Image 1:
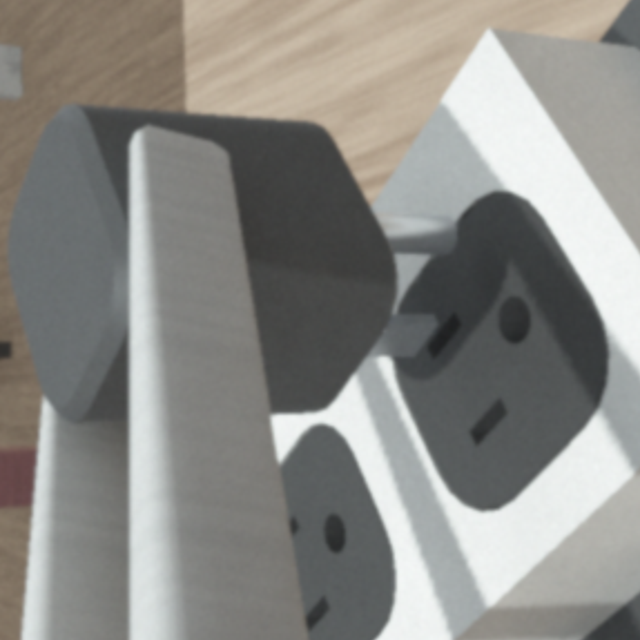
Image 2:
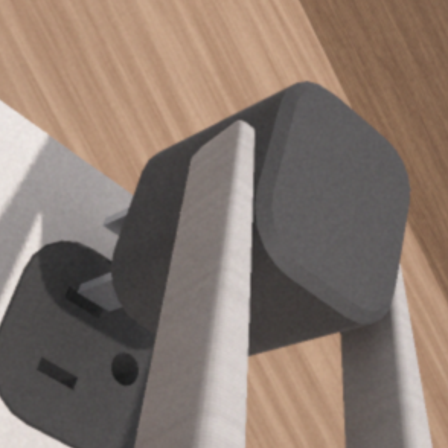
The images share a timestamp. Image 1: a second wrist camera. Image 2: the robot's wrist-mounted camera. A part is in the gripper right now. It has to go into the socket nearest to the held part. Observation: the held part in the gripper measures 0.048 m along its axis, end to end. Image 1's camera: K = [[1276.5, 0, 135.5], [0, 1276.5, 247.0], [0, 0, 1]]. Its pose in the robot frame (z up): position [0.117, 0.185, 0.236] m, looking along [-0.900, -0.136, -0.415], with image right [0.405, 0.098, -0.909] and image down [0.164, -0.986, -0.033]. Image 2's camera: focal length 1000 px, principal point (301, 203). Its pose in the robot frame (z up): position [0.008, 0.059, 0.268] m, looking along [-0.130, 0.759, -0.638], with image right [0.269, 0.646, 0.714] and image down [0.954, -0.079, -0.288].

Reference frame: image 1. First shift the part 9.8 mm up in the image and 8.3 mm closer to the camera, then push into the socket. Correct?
No. That move goes the wrong way. Move the part 9.8 mm down in the image and 8.3 mm closer to the camera. Then slide it straight in.
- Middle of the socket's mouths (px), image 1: (487, 351)
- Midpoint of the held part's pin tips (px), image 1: (424, 268)
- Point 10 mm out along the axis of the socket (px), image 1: (417, 351)
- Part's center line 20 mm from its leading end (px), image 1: (283, 265)
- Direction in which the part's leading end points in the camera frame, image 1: [0.91, 0.02, 0.42]
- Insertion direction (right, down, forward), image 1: [0.91, 0.03, 0.42]
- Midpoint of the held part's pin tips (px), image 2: (130, 279)
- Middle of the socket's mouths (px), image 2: (96, 352)
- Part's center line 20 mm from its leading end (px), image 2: (209, 249)
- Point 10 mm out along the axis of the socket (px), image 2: (135, 339)
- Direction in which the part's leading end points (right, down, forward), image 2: [-0.71, 0.28, 0.65]
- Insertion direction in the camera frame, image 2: [-0.71, 0.29, 0.64]
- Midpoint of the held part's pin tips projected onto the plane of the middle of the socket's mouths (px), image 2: (120, 283)
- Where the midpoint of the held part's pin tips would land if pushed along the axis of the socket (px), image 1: (442, 268)
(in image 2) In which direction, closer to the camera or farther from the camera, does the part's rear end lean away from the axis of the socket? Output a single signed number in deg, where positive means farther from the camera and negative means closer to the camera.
-1
